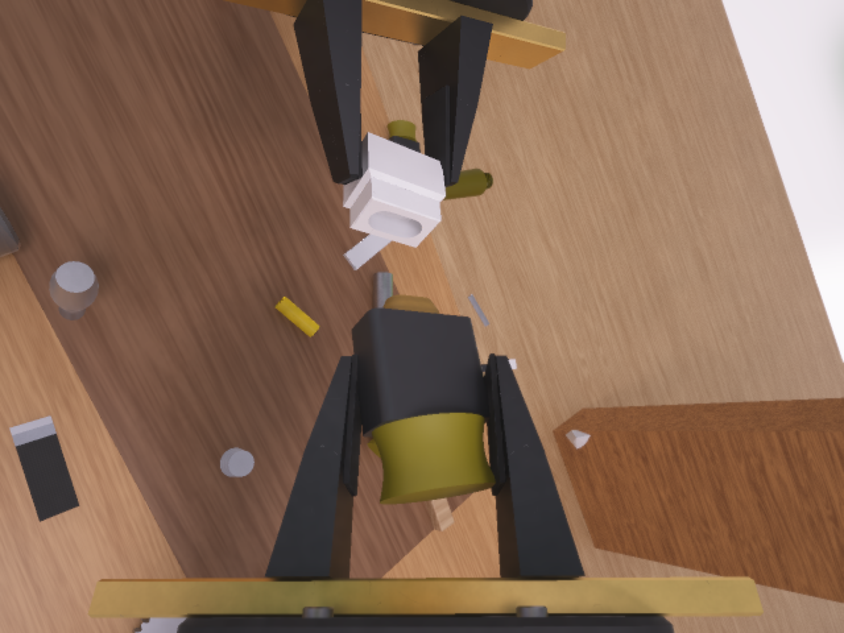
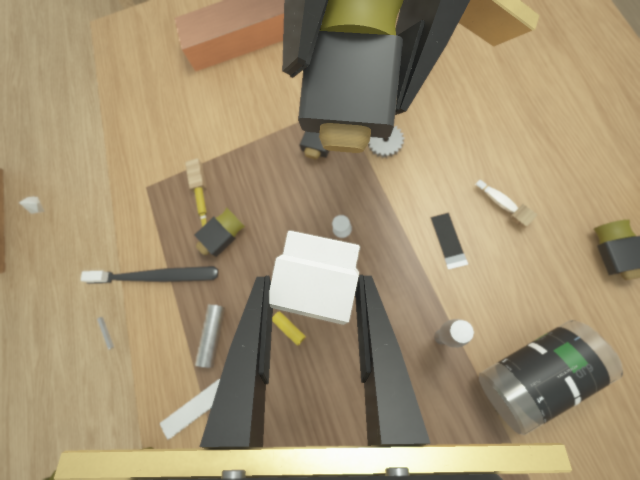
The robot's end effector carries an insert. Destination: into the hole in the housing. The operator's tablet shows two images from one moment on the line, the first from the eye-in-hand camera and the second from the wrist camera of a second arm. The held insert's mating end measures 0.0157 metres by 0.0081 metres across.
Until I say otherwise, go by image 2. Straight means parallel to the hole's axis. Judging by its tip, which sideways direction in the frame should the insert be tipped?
Left
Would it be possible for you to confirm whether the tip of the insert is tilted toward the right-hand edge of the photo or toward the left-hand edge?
It is tilted toward the right-hand edge.
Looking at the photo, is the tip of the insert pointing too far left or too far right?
It's pointing too far right.
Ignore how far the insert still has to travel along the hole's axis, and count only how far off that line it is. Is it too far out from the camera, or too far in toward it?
Too far in toward the camera, 4 mm.
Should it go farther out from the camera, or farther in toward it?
Farther out from the camera, 4 mm.
